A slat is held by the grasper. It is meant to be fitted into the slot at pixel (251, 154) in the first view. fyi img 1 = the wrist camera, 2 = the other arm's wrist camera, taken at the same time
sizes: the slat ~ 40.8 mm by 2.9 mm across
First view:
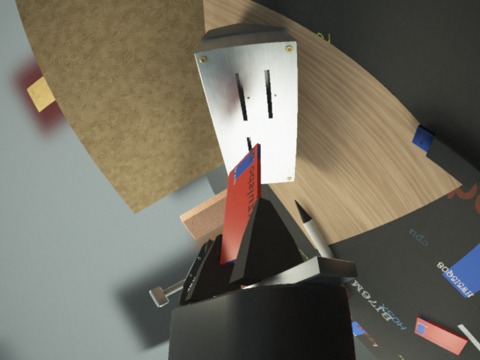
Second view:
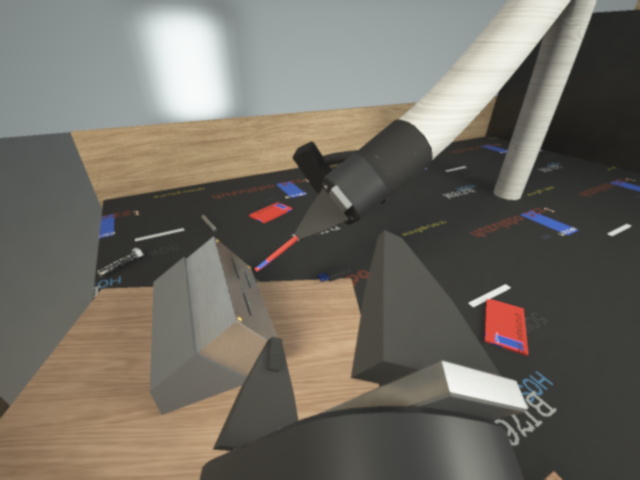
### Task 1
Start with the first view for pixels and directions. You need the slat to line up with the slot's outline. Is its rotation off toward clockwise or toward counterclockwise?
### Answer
It's off toward clockwise.
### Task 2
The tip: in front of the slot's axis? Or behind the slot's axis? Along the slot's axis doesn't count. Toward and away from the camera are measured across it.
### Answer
In front
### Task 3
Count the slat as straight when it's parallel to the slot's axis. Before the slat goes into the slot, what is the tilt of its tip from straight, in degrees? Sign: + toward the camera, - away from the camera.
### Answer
+5°
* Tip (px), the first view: (243, 159)
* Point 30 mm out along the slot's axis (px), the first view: (251, 179)
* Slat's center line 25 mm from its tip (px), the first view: (242, 187)
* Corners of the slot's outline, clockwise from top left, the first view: (246, 137), (250, 136), (255, 169), (251, 170)
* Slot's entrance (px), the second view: (245, 301)
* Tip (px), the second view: (261, 266)
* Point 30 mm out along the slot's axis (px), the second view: (269, 281)
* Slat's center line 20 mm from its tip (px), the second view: (275, 254)
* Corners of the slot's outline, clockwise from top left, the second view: (240, 287), (242, 289), (252, 316), (249, 314)
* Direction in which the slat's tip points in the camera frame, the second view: [-0.78, 0.62, 0.09]
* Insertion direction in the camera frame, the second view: [-0.77, 0.63, 0.01]
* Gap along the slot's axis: 0.0299 m
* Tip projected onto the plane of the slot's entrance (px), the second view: (239, 285)
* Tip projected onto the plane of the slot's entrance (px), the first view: (243, 134)
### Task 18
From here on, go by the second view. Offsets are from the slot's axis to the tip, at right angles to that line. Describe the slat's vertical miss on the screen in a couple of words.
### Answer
Too far up
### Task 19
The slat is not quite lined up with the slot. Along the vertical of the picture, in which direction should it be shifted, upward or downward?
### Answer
Downward
